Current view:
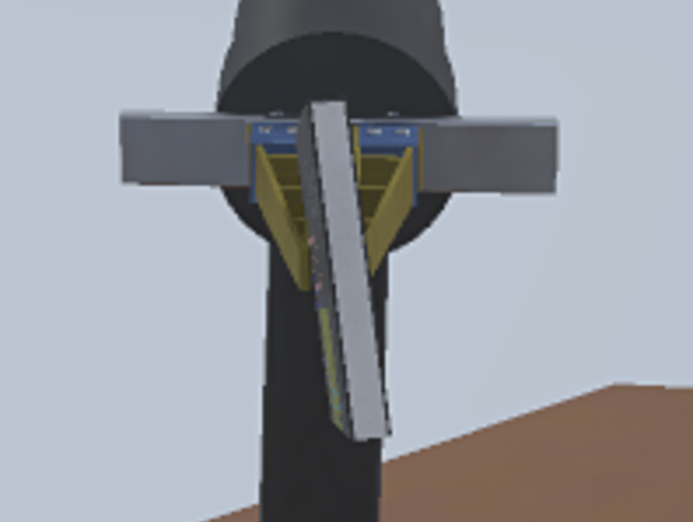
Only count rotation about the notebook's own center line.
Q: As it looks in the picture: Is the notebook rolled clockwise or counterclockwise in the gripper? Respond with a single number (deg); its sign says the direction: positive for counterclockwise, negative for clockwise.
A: 7
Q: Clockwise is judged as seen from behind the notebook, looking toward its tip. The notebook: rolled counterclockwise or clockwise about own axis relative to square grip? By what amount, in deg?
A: 7 degrees clockwise
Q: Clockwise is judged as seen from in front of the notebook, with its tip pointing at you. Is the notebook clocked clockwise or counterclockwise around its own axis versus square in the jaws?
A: Counterclockwise
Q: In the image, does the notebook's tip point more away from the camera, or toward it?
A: Toward
